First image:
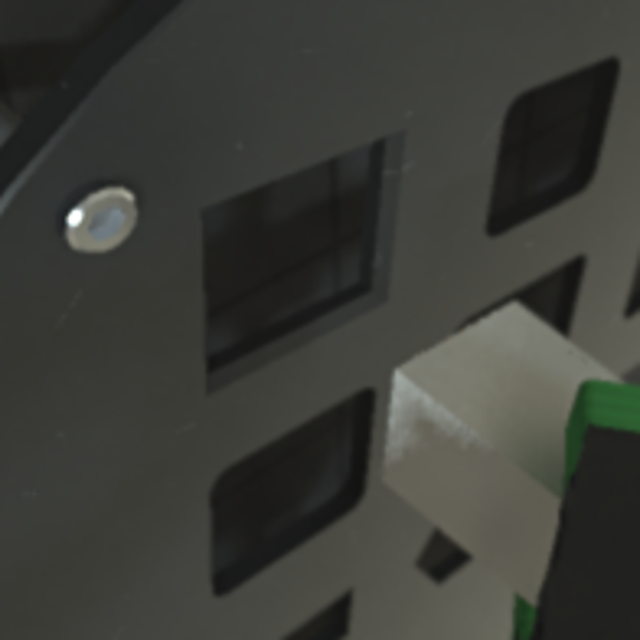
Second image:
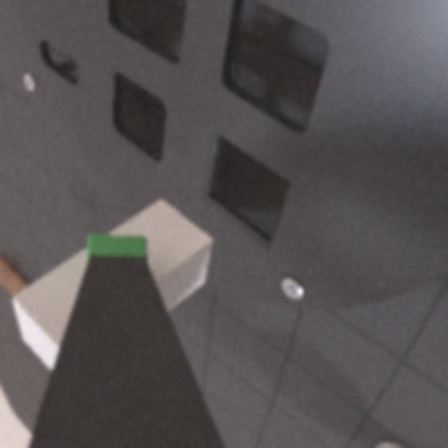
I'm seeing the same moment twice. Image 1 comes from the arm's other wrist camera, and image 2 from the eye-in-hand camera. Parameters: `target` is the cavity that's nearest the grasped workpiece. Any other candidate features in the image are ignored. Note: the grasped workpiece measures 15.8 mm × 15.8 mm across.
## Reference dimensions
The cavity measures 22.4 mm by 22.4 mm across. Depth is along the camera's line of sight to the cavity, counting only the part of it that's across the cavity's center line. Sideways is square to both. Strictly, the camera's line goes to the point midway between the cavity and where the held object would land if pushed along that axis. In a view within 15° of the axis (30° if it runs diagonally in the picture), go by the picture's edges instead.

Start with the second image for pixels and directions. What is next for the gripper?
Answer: It's lined up and straight, so slide it straight in.
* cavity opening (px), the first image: [306, 261]
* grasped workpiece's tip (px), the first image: [446, 388]
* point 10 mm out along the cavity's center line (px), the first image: [372, 312]
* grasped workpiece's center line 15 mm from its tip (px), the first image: [556, 474]
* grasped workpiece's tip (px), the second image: [184, 241]
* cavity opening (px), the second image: [241, 192]
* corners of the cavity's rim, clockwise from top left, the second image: [215, 135], [285, 184], [266, 245], [204, 198]
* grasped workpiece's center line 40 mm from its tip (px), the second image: [44, 342]
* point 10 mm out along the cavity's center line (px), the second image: [214, 210]
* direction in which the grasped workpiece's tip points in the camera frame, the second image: [0.69, -0.49, 0.54]
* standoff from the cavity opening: 22.7 mm
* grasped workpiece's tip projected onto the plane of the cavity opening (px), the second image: [247, 196]
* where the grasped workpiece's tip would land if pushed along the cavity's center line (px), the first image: [291, 269]
